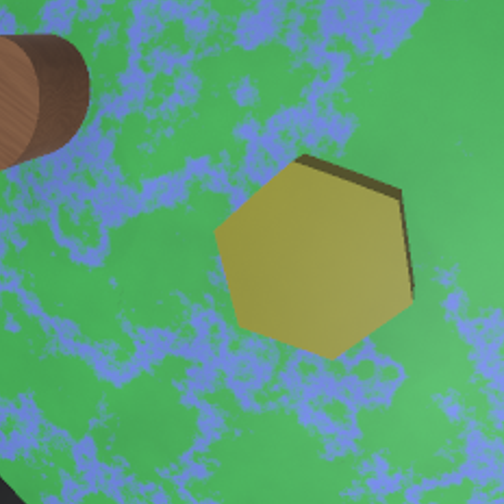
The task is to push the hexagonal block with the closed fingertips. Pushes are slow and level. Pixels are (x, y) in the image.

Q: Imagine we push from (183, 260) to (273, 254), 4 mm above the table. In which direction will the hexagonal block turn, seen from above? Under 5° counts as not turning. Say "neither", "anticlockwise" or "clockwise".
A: neither
